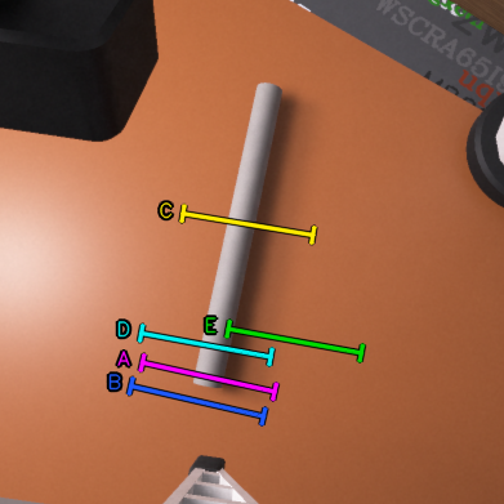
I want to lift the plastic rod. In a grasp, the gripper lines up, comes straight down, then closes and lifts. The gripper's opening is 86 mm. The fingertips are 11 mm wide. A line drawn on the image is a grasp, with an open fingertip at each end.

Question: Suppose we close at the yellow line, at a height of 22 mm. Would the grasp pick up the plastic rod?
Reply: No
